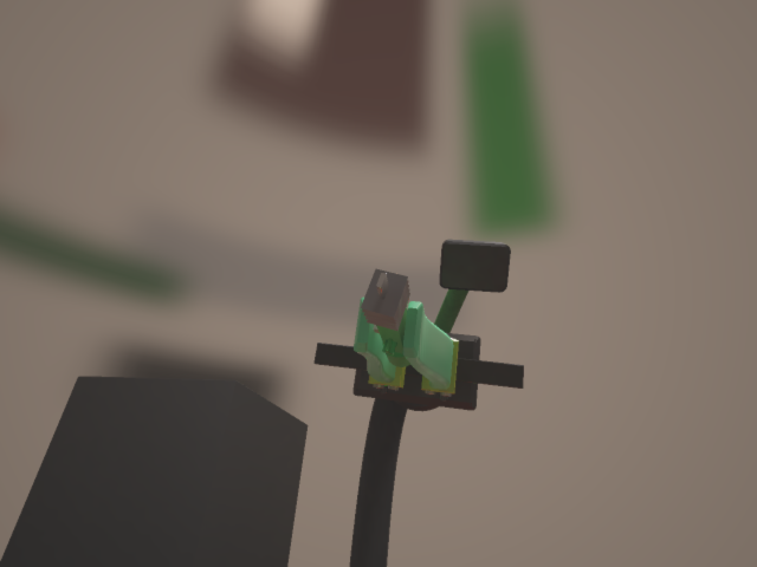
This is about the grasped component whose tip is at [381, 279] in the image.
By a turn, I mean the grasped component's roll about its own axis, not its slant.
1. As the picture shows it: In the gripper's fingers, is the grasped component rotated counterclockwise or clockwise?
clockwise
